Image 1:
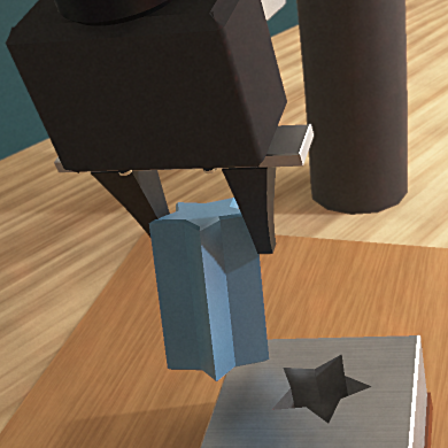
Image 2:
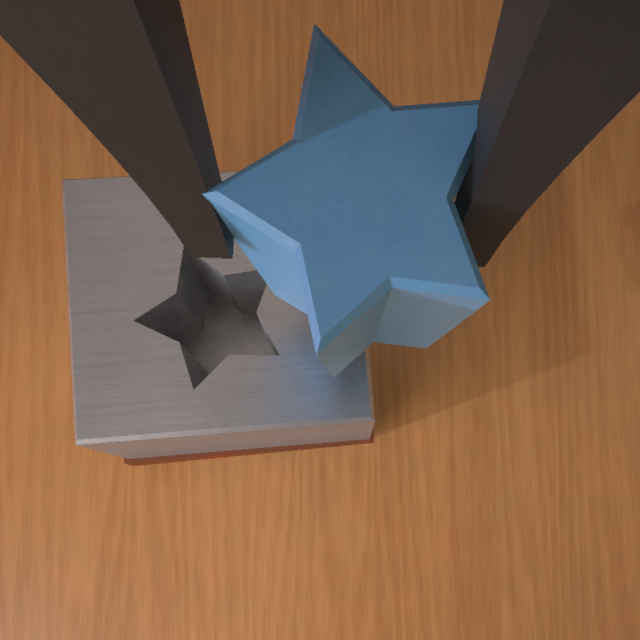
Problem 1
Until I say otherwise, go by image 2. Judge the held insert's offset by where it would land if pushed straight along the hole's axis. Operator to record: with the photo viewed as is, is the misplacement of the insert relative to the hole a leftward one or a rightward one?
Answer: Rightward

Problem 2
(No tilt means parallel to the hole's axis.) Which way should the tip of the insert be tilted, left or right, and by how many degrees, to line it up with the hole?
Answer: Left, 5 degrees

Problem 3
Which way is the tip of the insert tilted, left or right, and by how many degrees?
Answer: Right, 5 degrees

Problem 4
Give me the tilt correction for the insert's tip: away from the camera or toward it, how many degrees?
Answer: Toward the camera, 12°

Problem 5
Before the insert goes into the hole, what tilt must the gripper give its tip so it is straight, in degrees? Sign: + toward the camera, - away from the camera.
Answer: +12°

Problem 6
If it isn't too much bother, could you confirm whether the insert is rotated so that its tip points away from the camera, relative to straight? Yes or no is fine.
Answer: Yes

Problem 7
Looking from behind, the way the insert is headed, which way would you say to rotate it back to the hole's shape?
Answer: Counterclockwise.
